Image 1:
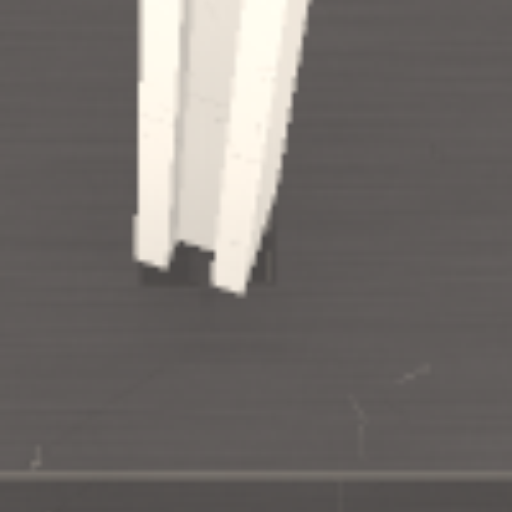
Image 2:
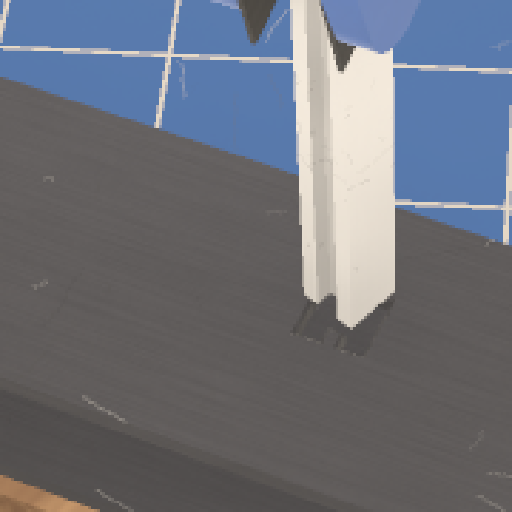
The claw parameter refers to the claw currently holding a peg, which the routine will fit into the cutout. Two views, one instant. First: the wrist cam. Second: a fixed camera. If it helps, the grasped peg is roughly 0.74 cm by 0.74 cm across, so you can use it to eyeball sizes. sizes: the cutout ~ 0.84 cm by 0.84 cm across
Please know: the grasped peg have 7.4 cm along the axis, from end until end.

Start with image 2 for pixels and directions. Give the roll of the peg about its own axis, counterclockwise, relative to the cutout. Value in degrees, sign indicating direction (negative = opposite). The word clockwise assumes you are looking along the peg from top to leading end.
-19
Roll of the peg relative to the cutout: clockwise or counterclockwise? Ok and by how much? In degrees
clockwise, 19°
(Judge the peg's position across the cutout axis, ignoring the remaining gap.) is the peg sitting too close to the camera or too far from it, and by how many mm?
too far from the camera, 1 mm
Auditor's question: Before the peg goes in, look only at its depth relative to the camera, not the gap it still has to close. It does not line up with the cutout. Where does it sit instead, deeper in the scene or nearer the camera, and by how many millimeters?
Deeper in the scene, 1 mm
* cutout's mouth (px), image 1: [207, 219]
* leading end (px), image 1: [206, 225]
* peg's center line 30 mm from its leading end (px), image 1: [224, 46]
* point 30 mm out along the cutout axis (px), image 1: [225, 43]
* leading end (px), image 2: [349, 291]
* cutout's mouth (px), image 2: [343, 315]
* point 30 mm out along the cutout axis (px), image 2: [338, 145]
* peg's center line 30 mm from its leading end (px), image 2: [344, 119]
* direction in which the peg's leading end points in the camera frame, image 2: [0.00, 0.71, 0.70]
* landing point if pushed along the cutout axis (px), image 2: [350, 307]
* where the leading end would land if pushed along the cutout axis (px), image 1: [205, 239]
